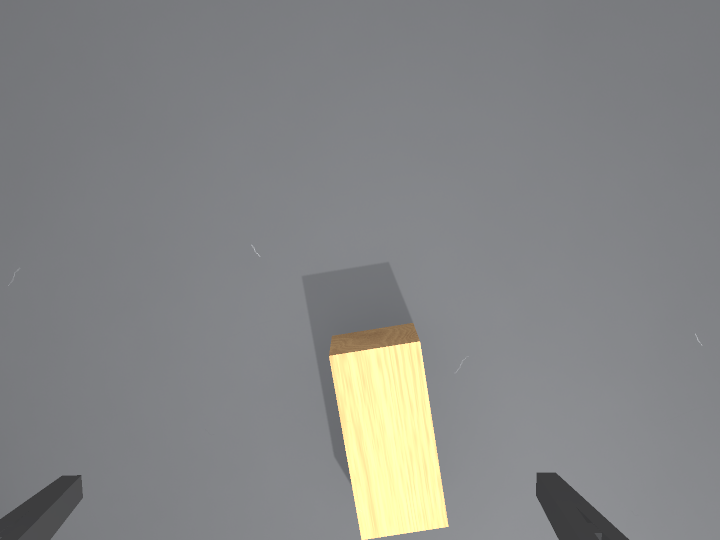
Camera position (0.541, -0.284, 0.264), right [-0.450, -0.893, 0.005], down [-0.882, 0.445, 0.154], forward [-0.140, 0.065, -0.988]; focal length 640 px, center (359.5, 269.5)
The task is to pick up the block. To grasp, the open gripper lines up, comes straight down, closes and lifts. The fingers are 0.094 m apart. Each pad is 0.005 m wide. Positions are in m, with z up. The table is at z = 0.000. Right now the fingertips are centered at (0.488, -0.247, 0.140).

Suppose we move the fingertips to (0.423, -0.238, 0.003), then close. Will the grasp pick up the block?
Yes.
